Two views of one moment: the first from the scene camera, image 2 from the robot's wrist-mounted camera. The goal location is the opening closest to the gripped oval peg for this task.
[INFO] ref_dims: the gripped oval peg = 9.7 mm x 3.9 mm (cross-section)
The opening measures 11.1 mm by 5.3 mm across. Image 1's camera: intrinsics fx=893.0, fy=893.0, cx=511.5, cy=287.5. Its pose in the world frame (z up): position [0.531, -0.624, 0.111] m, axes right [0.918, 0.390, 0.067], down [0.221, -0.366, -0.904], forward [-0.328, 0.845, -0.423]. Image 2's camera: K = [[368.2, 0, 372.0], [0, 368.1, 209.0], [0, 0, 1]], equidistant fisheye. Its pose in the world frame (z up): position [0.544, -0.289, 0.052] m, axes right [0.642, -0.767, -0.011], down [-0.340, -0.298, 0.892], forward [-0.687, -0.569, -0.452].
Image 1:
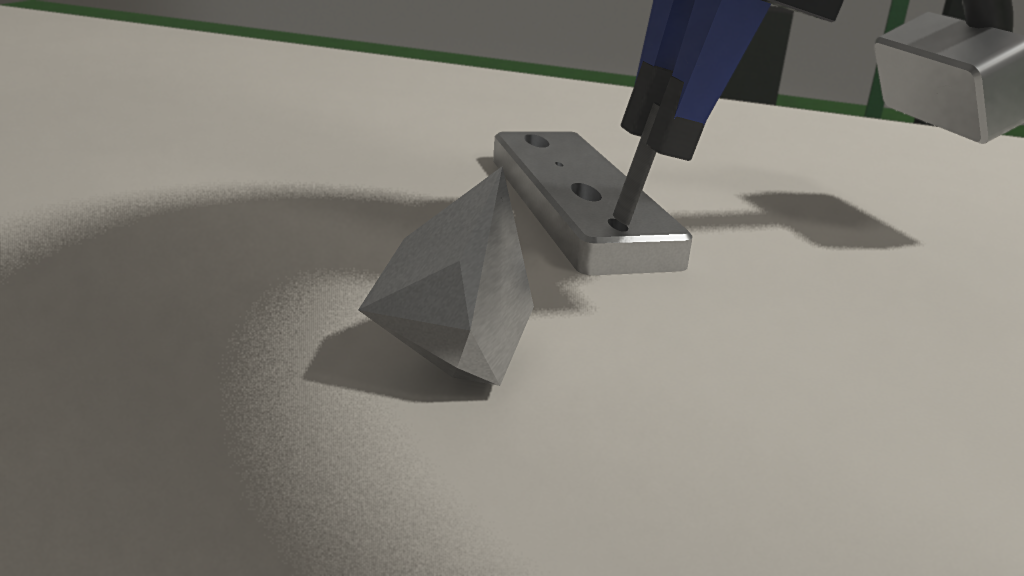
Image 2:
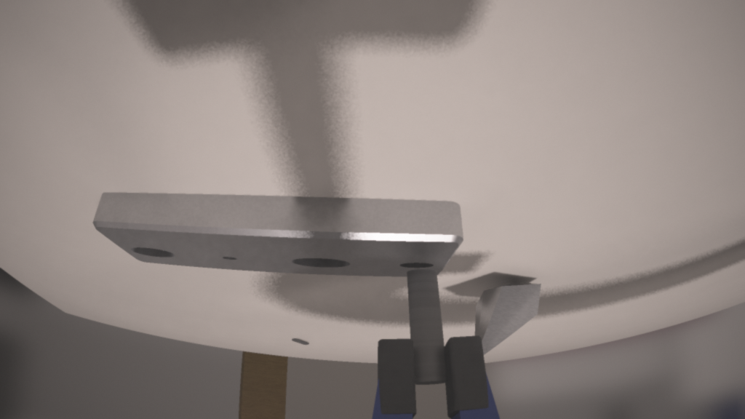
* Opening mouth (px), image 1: (617, 224)
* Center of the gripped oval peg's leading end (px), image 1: (620, 219)
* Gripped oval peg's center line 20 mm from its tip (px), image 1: (643, 158)
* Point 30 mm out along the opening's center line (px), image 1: (629, 129)
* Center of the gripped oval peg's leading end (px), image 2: (421, 272)
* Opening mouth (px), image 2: (416, 265)
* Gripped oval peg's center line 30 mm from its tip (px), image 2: (428, 362)
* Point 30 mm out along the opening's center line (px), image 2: (418, 359)
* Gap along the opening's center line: 2 mm
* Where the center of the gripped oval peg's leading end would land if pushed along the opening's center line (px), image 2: (421, 265)
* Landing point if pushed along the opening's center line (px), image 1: (620, 226)
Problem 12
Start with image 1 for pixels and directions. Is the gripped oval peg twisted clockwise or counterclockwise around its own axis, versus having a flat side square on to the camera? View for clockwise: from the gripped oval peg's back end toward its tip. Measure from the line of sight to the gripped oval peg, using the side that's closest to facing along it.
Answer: Counterclockwise
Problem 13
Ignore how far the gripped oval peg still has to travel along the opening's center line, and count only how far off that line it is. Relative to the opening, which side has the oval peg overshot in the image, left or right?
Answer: Right
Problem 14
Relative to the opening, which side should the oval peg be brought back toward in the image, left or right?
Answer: Left
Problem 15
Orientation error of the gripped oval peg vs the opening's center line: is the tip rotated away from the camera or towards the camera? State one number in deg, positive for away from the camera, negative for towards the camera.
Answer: -5
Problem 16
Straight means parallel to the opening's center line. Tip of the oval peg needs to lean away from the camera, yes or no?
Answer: Yes
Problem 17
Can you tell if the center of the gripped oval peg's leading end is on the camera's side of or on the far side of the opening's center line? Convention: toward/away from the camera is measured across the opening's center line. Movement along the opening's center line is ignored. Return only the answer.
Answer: Camera's side
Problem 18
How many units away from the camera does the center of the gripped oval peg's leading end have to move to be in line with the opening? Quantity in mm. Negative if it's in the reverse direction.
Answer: 1
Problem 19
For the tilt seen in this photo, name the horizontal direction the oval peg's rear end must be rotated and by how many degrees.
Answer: Left, 13°
